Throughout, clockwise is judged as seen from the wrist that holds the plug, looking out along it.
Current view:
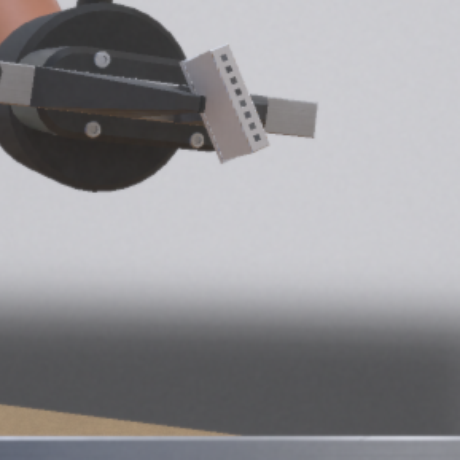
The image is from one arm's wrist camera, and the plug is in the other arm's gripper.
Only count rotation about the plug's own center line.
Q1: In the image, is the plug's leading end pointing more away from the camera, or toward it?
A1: Toward
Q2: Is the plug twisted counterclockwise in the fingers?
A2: No
